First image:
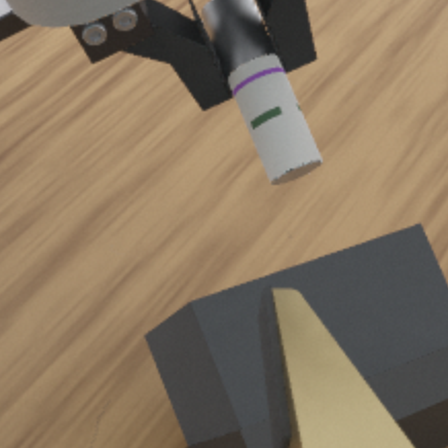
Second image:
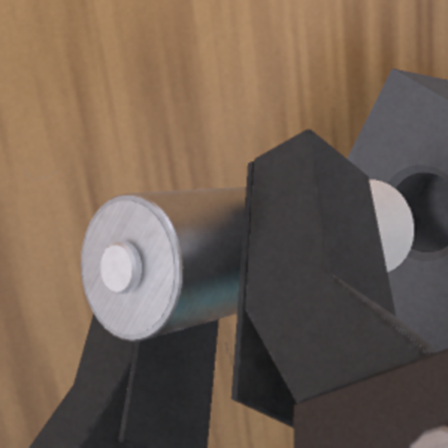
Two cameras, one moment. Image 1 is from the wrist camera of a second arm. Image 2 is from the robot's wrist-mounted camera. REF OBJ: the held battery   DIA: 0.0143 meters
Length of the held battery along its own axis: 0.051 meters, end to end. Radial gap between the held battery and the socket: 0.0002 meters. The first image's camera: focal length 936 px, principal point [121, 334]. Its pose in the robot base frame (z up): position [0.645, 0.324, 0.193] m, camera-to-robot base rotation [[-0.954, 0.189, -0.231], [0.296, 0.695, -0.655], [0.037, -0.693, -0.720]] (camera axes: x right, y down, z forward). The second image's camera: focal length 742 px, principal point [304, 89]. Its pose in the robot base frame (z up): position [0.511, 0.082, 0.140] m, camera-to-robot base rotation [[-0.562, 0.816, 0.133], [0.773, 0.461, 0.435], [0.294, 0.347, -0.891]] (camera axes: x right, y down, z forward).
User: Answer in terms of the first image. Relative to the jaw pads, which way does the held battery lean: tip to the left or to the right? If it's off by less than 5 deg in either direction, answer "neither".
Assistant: neither
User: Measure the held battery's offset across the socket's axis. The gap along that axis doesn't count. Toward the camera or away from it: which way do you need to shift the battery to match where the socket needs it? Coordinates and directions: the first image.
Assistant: Away
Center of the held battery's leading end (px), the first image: [297, 173]
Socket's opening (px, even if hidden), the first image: [324, 264]
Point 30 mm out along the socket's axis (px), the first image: [279, 159]
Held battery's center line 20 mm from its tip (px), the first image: [267, 104]
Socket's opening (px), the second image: [421, 212]
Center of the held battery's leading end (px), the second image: [372, 226]
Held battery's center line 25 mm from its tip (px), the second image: [276, 242]
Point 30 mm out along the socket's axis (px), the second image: [335, 225]
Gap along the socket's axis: 24 mm
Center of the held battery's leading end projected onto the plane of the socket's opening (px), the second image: [437, 215]
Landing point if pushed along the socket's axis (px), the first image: [333, 259]
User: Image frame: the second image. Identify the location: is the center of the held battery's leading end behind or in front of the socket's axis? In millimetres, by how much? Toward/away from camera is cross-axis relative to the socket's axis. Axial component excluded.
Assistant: In front, 3 mm
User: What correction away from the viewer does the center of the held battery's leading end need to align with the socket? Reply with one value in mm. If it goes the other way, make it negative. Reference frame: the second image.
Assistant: +3
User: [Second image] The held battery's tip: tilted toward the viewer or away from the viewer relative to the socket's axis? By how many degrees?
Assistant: 0 deg
